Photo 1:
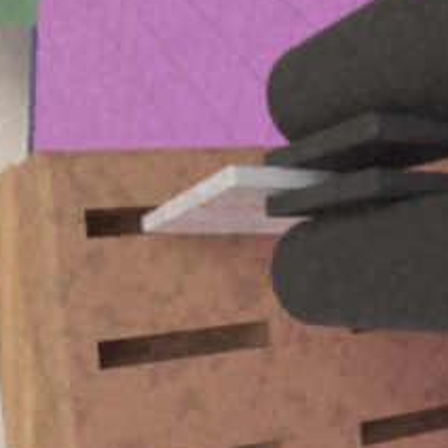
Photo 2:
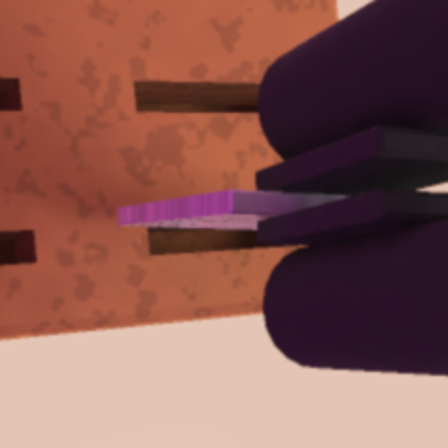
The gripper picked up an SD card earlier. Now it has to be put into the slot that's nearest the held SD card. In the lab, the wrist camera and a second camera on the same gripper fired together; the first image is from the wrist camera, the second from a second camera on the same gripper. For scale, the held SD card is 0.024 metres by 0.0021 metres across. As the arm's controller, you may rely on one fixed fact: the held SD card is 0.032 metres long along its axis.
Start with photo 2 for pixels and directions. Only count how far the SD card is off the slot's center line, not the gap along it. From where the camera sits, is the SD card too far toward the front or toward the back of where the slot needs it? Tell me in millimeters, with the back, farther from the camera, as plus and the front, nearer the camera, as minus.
-5.4 mm

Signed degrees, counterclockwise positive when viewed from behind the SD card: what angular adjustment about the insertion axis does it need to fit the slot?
+4

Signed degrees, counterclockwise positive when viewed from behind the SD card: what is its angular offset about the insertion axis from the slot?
-4

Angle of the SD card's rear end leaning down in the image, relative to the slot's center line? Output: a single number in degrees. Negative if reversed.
+4

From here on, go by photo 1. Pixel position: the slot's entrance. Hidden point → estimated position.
(176, 218)

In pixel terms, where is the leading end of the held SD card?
(226, 226)

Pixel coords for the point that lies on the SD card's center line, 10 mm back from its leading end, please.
(254, 214)

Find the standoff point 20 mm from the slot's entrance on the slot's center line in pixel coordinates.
(232, 203)

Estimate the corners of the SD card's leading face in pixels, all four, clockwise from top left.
(142, 217), (301, 219), (302, 233), (142, 233)

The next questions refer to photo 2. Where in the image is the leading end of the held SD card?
(211, 219)

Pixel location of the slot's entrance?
(243, 234)

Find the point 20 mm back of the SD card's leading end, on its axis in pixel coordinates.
(287, 212)

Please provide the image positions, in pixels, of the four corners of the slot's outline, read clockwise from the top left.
(146, 224), (327, 215), (330, 243), (149, 255)

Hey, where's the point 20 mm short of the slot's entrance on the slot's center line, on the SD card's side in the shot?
(317, 216)

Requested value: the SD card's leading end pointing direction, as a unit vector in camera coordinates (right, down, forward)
[-0.47, -0.05, 0.88]

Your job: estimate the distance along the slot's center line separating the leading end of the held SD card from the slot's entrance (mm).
3.6 mm

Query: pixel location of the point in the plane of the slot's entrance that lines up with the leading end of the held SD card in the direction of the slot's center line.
(200, 223)

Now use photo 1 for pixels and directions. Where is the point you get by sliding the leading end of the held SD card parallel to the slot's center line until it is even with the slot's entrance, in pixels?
(216, 228)

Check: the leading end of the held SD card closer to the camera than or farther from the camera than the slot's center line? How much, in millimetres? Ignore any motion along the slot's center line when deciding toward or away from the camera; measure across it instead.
Farther, 5.5 mm
